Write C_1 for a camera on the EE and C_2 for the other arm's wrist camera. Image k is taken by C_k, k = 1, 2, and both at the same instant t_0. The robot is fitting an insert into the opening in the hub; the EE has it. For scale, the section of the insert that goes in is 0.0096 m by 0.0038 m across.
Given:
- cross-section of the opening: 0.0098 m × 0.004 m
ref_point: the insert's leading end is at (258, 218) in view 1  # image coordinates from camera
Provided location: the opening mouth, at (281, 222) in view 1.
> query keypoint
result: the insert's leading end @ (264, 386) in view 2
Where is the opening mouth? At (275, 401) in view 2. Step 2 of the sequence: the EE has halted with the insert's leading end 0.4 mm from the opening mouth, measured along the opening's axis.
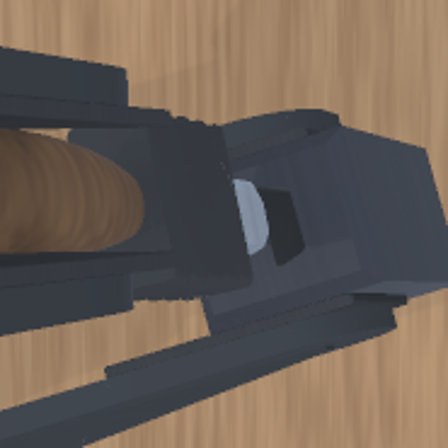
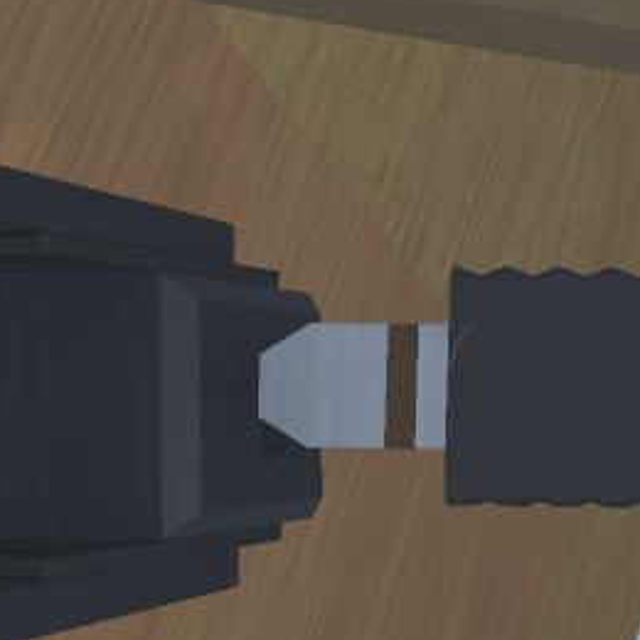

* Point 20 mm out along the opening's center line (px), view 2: (520, 401)
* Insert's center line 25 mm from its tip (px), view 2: (581, 389)
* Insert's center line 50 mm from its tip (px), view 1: (32, 193)
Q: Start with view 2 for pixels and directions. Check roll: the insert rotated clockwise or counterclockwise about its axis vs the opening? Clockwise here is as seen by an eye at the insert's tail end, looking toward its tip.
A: Clockwise
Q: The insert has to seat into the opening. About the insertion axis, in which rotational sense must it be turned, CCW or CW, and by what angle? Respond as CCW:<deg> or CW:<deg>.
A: CCW:4
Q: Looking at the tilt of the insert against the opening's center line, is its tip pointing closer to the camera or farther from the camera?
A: Closer
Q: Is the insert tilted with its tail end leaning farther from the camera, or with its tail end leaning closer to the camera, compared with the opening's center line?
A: Farther
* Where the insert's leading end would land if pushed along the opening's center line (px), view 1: (259, 219)
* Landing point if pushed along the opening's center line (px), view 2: (259, 386)
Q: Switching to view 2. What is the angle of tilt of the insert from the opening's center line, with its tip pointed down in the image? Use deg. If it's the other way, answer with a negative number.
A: -1
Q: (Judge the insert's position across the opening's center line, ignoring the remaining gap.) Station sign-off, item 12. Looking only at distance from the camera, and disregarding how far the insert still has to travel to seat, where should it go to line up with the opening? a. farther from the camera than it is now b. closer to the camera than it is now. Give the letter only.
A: a
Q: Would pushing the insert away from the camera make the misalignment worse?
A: No
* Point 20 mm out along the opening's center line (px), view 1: (202, 214)
